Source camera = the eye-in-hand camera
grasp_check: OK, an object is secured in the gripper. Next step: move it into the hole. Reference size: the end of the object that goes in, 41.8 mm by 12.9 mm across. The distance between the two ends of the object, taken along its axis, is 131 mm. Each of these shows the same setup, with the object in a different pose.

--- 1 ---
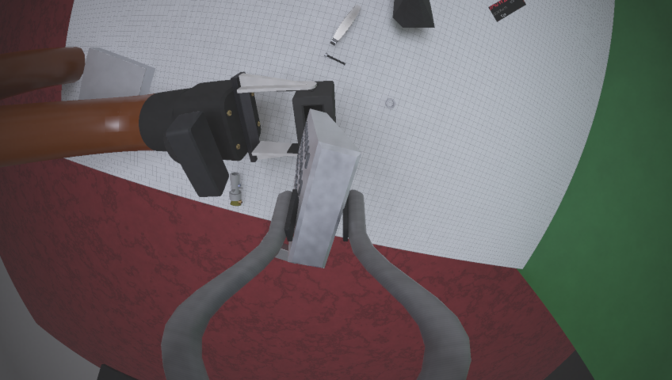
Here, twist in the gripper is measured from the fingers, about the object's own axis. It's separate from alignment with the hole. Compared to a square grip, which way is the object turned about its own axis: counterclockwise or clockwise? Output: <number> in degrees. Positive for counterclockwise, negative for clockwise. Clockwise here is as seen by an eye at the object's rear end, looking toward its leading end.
-18

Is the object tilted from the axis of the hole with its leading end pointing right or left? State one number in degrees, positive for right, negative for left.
-4
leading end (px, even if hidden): x=310, y=136
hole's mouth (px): x=315, y=131

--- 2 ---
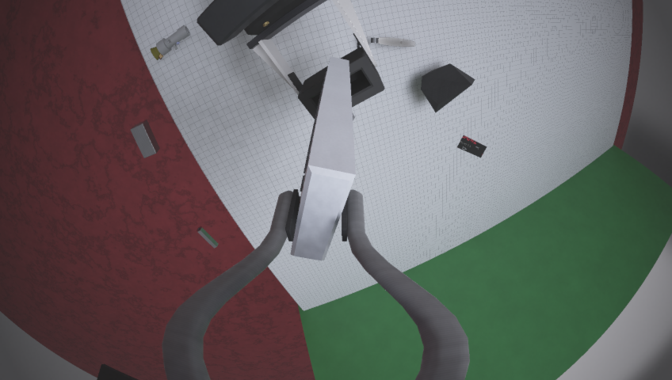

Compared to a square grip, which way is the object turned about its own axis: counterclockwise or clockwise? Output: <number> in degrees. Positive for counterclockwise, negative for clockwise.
-16

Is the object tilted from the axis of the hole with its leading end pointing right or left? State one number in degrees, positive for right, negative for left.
0
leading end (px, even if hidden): x=332, y=84
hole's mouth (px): x=340, y=92

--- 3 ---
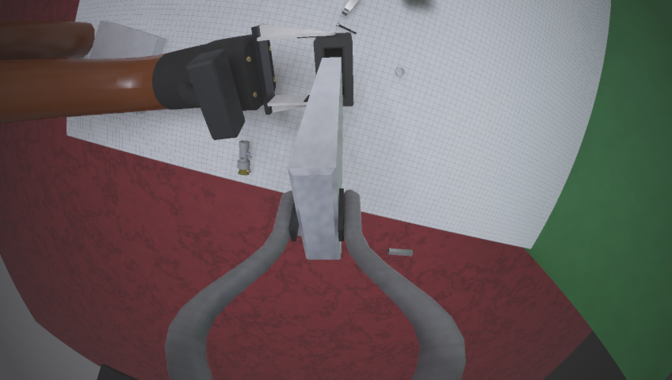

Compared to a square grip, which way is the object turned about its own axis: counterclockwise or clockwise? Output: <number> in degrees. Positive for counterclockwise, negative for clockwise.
0

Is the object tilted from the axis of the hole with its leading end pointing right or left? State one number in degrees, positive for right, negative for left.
0
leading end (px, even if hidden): x=333, y=84
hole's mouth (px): x=334, y=74

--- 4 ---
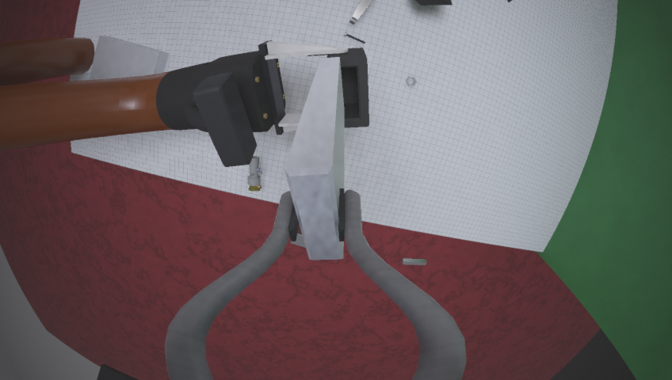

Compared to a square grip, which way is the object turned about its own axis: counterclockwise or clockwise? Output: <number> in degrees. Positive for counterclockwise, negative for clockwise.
3

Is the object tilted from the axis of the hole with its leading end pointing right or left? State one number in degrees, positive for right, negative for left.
0
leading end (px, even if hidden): x=333, y=84
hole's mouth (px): x=348, y=94

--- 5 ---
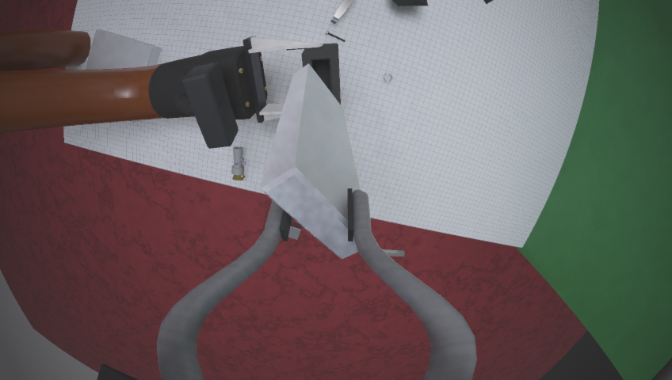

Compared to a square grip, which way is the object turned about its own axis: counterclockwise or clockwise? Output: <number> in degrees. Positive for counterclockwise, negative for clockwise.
32

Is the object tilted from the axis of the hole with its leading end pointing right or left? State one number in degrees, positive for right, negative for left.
-3
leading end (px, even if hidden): x=318, y=90
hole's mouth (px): x=322, y=84

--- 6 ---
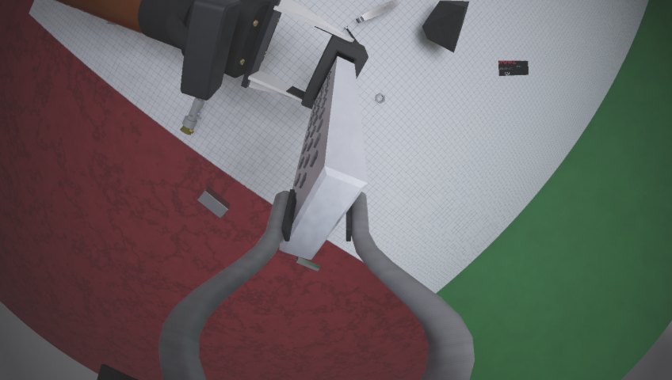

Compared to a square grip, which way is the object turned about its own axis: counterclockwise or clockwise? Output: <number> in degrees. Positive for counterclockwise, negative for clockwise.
-28

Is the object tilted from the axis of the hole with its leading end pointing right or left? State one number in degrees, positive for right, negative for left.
0
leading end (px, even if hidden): x=333, y=84
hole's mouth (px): x=333, y=80

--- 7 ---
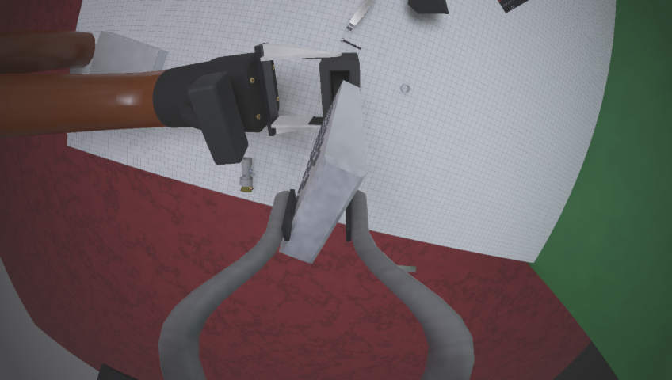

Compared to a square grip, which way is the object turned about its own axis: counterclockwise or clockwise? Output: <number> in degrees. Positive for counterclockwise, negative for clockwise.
-27

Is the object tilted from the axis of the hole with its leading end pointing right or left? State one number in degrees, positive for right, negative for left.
2
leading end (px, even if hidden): x=339, y=108
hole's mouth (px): x=340, y=97

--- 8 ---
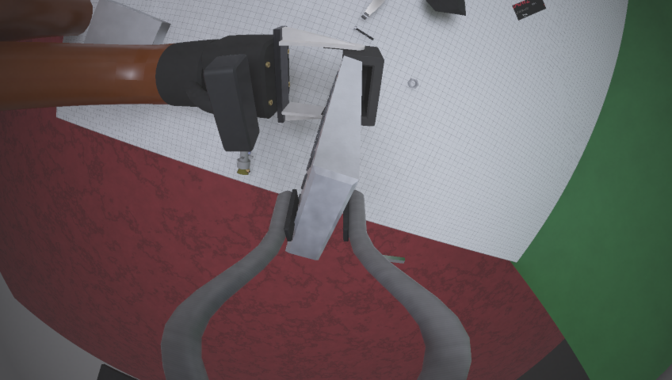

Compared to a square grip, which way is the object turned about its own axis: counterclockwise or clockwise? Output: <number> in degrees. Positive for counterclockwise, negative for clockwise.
-20

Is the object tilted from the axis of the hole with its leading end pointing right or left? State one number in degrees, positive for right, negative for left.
3
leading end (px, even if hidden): x=343, y=84
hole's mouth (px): x=360, y=92
